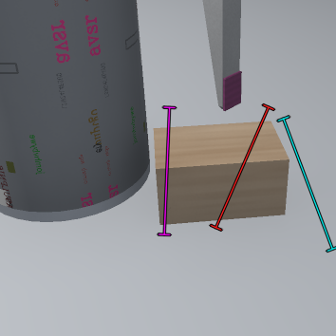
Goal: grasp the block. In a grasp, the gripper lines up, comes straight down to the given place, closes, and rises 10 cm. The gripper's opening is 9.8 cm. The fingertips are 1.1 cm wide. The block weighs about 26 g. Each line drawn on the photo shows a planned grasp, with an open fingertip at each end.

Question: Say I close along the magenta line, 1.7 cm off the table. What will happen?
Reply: It's held firmly, and lifts cleanly.
